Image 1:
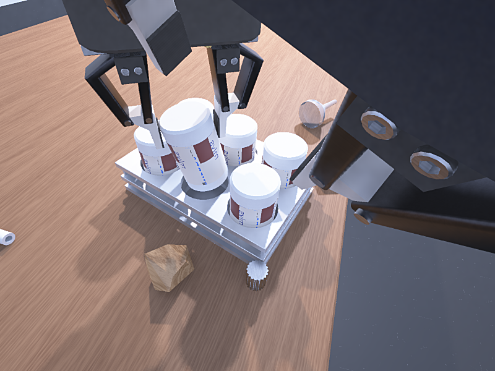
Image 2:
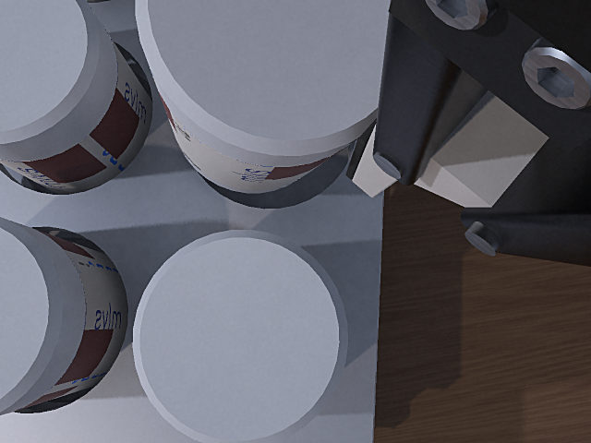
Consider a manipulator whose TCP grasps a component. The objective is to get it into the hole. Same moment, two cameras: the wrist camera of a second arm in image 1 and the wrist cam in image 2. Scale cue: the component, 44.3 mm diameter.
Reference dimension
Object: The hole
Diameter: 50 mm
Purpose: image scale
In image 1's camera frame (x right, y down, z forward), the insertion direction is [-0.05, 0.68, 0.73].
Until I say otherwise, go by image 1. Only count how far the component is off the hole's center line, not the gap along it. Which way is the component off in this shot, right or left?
It's off to the right.
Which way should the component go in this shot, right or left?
It should go left.
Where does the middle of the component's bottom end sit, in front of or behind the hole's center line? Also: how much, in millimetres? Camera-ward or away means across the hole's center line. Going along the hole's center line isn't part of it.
Behind, 3 mm
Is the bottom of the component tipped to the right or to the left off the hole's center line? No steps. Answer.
Right
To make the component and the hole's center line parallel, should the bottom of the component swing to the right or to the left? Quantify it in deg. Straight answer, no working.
Left, 11.8°
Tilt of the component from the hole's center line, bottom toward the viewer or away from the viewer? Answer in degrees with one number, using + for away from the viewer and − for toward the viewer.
1.3
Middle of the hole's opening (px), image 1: (204, 181)
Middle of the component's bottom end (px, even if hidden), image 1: (207, 175)
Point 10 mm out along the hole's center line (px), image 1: (204, 174)
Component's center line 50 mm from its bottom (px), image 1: (193, 139)
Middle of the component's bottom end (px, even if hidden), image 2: (252, 115)
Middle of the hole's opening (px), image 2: (270, 124)
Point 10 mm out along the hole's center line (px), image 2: (268, 111)
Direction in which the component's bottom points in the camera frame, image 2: [-0.15, 0.03, 0.99]
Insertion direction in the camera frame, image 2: [0.00, 0.18, 0.98]
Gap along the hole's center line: 5 mm
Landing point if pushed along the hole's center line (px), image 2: (253, 121)
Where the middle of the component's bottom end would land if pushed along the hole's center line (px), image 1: (208, 179)
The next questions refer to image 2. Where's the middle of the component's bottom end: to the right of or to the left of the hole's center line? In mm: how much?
Left, 5 mm
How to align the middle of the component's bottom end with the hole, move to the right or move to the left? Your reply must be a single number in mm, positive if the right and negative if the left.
5
